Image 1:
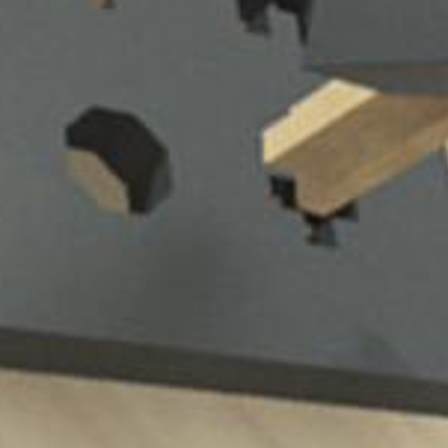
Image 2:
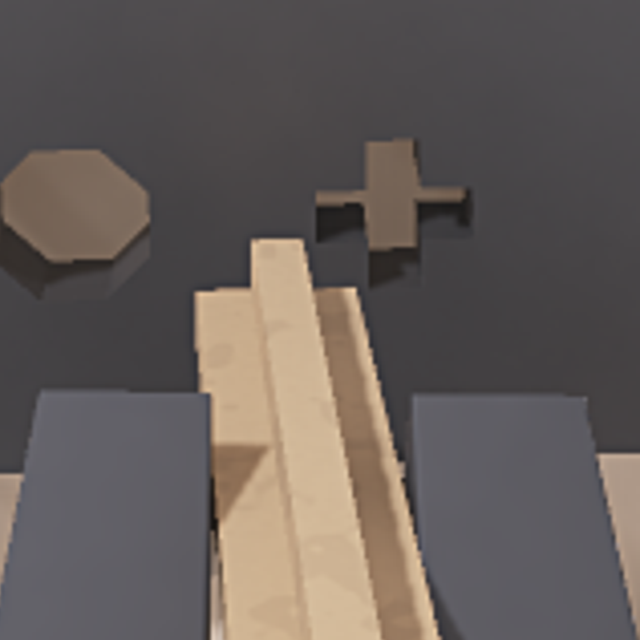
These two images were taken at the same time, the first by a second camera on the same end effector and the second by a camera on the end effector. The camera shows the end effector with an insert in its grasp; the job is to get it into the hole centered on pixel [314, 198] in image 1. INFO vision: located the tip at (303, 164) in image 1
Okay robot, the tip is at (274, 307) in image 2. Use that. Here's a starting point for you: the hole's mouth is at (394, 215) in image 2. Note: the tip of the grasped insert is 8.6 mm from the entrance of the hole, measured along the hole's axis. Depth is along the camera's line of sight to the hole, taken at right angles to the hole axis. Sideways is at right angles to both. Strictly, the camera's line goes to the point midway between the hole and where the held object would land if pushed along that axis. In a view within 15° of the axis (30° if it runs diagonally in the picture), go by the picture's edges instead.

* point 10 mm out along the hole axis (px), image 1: (377, 147)
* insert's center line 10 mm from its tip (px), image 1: (377, 118)
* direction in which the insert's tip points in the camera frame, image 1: [-0.70, 0.43, 0.57]
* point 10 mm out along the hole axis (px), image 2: (404, 272)
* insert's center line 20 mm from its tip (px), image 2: (302, 477)
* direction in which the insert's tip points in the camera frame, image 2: [-0.07, -0.35, 0.94]
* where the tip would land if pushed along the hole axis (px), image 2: (273, 256)
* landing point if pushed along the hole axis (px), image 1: (249, 209)

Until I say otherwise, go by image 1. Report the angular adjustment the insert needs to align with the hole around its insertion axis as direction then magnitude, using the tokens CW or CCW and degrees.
CCW 3

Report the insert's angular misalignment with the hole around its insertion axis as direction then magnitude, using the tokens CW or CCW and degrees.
CW 3

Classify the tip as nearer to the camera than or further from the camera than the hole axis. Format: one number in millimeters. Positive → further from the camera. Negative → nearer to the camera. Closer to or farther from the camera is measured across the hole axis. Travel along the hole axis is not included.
-8

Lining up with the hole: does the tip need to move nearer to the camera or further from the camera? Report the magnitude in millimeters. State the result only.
8 mm further

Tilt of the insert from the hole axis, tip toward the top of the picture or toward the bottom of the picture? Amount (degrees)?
6 degrees up

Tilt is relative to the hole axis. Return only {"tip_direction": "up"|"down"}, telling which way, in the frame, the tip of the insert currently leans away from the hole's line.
{"tip_direction": "up"}

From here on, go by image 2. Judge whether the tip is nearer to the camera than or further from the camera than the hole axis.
further

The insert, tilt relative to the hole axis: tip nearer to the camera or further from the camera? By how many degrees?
5 degrees nearer

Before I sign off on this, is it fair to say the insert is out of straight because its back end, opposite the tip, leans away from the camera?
Yes
